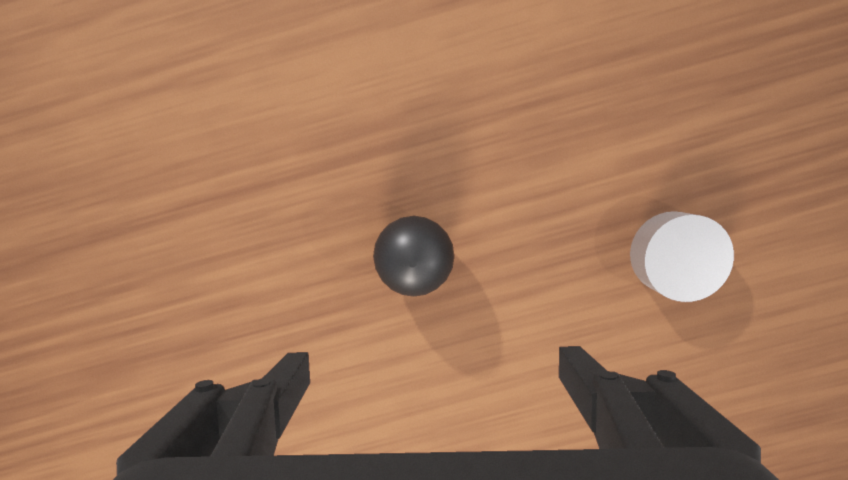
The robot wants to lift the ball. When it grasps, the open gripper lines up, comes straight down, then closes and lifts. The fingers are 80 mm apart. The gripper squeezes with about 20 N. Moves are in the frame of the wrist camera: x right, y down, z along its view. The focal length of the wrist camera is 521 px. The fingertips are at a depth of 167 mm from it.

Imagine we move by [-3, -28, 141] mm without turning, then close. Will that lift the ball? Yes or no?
Yes

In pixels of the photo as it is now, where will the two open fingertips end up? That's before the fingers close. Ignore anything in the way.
[357, 262] and [492, 259]

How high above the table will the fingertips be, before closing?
28 mm

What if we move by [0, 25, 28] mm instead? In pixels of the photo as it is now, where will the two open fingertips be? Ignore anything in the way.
[325, 415] and [539, 410]

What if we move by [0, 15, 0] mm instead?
[309, 413] and [558, 408]
